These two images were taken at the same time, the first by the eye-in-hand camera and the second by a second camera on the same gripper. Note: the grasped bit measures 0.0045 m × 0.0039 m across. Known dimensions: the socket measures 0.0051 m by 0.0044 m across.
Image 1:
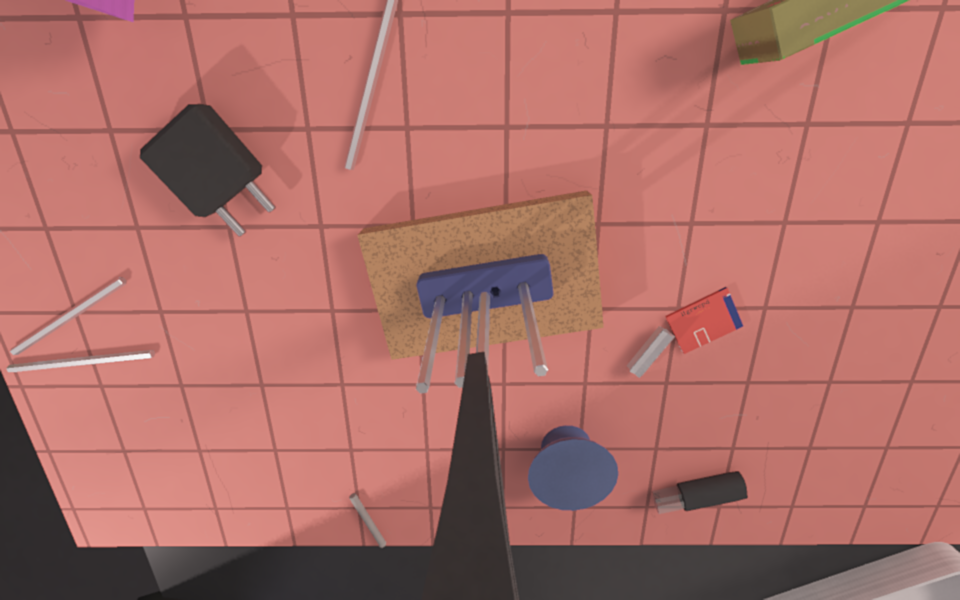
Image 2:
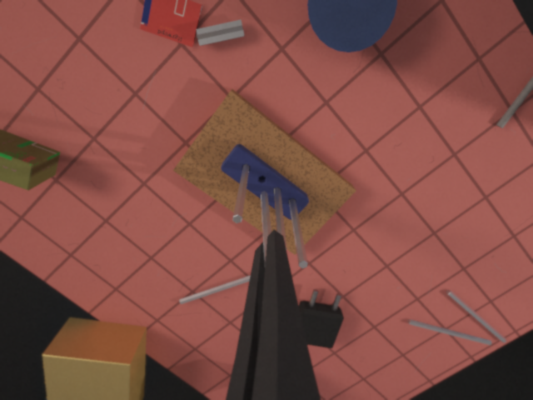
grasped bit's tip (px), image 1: (484, 296)
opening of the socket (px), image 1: (495, 291)
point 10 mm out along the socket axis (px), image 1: (495, 300)
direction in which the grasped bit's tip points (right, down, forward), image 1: [0.03, -0.41, 0.91]
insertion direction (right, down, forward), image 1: [0.00, -0.38, 0.92]
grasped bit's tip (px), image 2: (264, 194)
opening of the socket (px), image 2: (262, 179)
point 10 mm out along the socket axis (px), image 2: (261, 185)
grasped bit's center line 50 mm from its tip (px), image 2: (267, 233)
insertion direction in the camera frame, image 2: [-0.01, -0.38, 0.93]
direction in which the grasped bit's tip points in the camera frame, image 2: [-0.04, -0.37, 0.93]
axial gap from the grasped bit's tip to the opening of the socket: 0.0115 m
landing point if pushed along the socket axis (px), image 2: (264, 187)
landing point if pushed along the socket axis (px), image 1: (484, 286)

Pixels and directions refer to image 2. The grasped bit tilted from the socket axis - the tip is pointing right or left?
left

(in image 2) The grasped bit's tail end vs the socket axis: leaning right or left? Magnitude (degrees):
right, 2°

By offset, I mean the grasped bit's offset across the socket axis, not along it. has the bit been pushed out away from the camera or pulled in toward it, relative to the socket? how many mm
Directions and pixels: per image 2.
pushed out away from the camera, 5.3 mm

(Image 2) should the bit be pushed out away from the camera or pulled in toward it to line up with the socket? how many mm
pulled in toward the camera, 5.3 mm

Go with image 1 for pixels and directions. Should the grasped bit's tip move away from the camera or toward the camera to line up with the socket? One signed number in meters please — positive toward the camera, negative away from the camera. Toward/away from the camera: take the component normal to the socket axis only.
-0.0028

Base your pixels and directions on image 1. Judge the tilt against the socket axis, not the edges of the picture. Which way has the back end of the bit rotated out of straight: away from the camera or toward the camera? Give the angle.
Away from the camera, 2°

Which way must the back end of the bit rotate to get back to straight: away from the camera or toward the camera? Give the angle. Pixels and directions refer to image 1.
Toward the camera, 2°
